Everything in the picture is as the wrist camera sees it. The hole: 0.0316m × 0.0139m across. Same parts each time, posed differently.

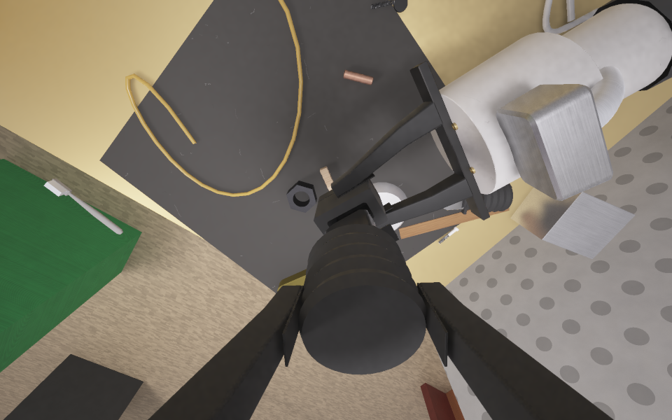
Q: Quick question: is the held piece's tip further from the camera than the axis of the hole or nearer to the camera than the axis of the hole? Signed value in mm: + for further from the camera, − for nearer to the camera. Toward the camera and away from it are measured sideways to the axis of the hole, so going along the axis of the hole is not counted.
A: -2
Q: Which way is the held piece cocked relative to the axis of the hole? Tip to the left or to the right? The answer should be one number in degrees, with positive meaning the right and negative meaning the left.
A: -2
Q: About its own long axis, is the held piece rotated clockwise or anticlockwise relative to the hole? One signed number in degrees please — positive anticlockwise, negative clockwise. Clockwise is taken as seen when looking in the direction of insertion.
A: 0
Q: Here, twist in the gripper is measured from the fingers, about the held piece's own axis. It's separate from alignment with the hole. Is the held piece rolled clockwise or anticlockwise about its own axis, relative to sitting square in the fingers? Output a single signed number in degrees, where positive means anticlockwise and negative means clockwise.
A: 28

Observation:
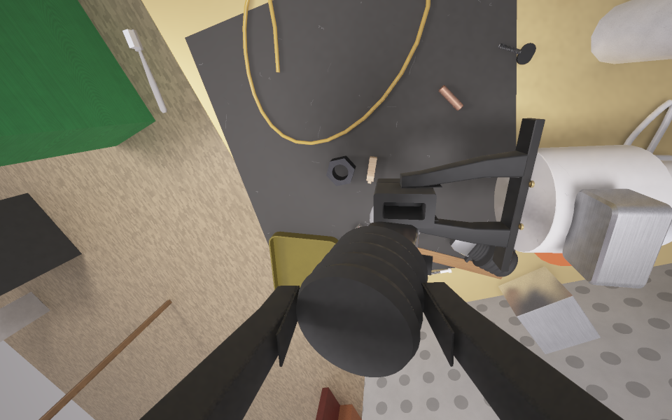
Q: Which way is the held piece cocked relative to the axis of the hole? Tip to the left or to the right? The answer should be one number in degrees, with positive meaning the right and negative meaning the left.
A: 10
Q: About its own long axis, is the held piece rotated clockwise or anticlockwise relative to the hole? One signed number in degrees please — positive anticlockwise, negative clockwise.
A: 0
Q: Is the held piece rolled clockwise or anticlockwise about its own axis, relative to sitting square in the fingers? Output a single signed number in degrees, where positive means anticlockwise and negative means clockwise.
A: -1

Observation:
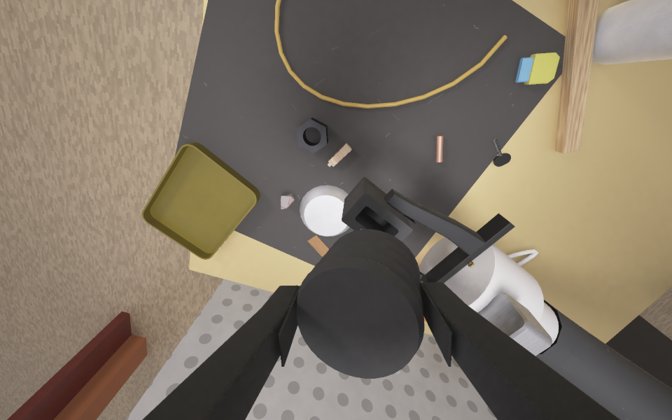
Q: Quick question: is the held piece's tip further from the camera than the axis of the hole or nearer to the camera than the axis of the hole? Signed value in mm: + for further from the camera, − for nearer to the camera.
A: 5
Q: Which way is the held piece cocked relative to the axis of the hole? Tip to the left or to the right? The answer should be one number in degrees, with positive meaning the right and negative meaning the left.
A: 9
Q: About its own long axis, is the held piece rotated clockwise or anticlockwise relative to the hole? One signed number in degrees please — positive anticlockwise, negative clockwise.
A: 21
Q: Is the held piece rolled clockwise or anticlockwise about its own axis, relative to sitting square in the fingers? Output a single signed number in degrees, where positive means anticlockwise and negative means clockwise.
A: -22

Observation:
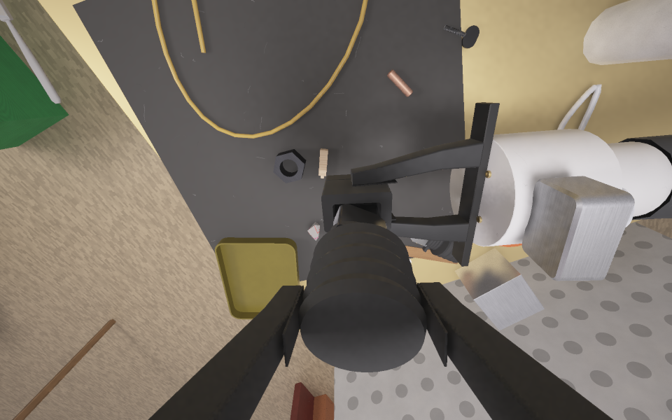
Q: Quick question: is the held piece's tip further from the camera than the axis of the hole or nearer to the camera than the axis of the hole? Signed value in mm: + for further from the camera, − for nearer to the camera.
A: 1
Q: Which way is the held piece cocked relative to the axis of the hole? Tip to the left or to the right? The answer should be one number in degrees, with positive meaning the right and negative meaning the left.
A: 2
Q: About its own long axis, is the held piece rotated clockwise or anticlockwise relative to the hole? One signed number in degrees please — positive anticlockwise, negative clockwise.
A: -25
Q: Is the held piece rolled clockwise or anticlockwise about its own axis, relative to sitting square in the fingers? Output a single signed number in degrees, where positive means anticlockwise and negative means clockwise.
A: -25
